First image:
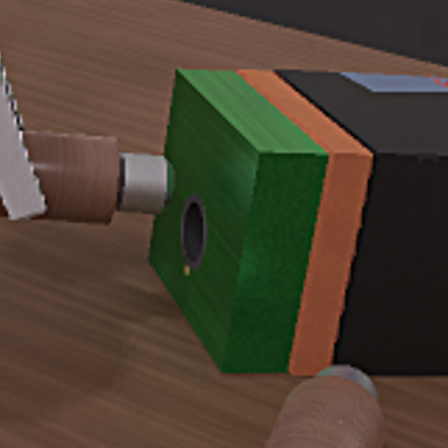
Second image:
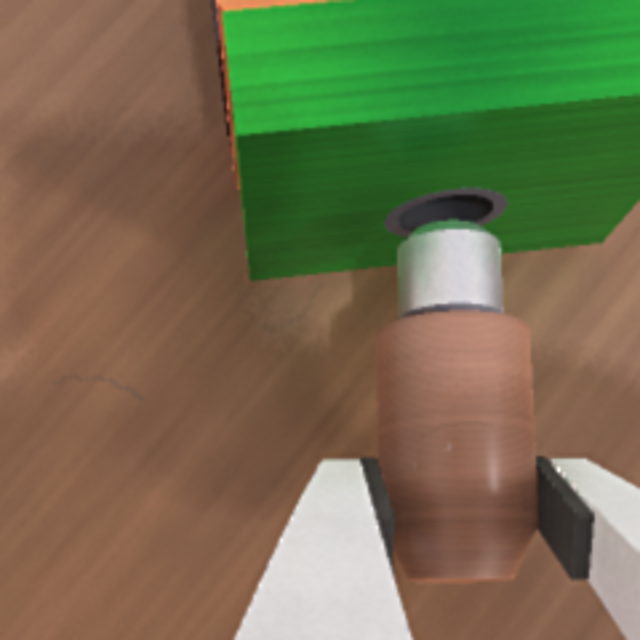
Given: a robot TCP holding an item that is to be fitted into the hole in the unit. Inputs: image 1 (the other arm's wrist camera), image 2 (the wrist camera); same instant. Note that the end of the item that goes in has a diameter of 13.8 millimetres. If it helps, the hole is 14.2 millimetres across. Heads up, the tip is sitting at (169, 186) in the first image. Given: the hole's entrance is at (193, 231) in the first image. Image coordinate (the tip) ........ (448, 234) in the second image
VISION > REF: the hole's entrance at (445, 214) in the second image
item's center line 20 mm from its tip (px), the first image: (85, 179)
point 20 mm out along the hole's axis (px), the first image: (112, 230)
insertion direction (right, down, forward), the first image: [0.97, 0.03, 0.25]
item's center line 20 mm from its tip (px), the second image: (453, 377)
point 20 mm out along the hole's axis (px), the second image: (465, 345)
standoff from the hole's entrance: 7.0 mm
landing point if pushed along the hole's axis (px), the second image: (440, 186)
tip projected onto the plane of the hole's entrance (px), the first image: (197, 186)
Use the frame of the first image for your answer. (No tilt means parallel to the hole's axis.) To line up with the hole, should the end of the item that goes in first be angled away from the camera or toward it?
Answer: away
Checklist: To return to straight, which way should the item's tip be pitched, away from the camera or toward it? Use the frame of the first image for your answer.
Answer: The tip should be pitched 6° away from the camera.
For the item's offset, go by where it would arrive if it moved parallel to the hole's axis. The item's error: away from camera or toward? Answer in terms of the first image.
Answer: Toward the camera.
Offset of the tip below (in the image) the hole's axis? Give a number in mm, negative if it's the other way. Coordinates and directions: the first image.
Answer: -10.7
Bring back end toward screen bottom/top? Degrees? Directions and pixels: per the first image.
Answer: Toward screen bottom, 3°
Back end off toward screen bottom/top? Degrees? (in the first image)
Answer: Toward screen top, 3°
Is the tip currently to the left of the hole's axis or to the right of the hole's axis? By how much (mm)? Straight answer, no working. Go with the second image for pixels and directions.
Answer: 0.1 mm left
